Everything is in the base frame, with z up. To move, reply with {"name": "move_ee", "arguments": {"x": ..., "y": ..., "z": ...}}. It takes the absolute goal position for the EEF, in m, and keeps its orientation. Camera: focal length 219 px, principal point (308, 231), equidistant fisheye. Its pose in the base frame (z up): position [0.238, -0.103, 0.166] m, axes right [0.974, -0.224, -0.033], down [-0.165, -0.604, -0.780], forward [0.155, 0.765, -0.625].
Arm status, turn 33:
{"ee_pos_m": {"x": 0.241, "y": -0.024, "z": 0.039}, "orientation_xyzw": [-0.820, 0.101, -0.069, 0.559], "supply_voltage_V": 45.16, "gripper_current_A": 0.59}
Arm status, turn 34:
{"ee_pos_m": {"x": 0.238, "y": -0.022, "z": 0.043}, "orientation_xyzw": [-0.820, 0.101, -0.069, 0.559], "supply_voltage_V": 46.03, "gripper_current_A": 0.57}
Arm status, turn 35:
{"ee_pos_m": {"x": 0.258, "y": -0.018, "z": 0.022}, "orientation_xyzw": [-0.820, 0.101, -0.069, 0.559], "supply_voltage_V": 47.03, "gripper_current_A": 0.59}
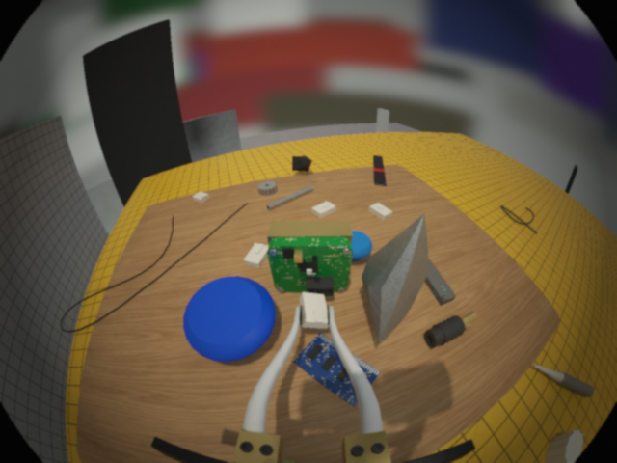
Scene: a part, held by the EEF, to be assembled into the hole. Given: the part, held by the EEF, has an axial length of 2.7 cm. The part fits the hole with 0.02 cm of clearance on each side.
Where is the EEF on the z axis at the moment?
0.022
